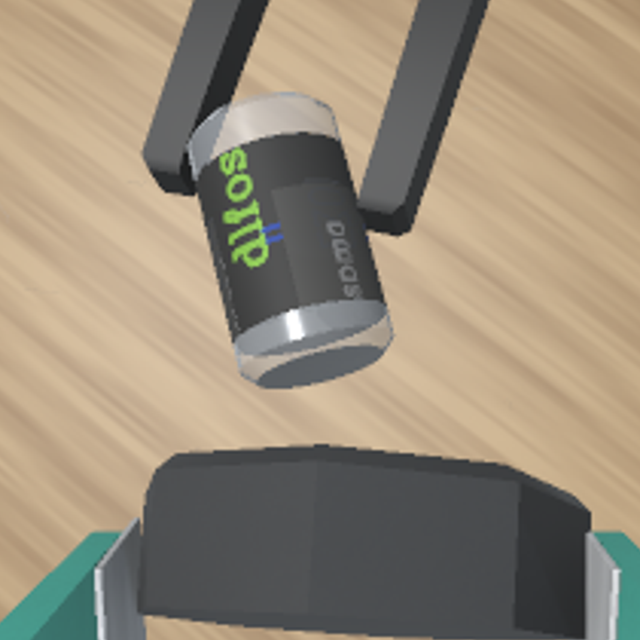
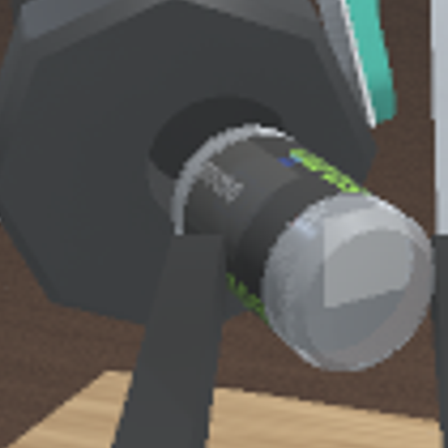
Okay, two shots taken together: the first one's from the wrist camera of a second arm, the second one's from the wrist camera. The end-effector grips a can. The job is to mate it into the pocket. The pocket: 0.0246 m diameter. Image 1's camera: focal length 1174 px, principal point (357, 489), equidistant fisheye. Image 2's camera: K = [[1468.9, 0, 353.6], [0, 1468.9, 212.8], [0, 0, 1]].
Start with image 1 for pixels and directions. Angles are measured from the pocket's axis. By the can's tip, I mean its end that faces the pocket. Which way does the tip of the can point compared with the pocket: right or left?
Right
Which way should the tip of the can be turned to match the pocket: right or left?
Left
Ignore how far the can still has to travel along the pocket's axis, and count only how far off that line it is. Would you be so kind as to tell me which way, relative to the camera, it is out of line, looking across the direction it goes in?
Toward the camera
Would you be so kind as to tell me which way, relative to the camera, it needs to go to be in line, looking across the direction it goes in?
Away from the camera
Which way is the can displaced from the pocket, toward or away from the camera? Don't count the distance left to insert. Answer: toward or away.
toward
